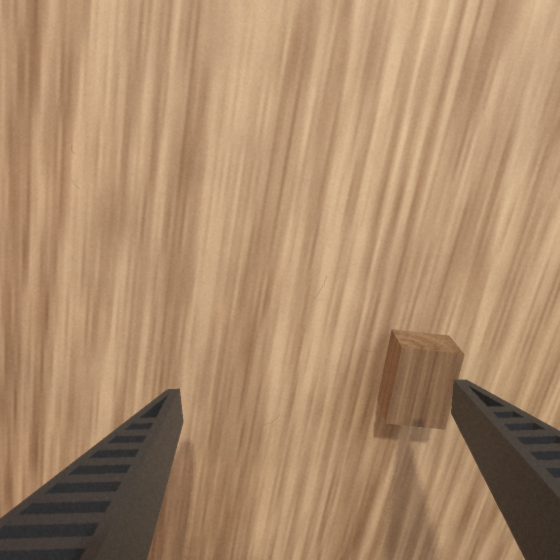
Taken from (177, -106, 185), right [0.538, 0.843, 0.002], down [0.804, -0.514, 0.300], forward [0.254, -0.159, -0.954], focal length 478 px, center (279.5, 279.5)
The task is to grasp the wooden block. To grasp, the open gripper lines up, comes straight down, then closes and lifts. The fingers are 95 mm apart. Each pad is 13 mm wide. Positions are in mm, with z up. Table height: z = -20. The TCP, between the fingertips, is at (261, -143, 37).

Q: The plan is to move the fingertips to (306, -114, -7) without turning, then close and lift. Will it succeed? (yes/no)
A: yes

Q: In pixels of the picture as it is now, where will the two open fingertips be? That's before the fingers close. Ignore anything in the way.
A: (312, 394) and (521, 388)

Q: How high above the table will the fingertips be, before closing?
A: 13 mm
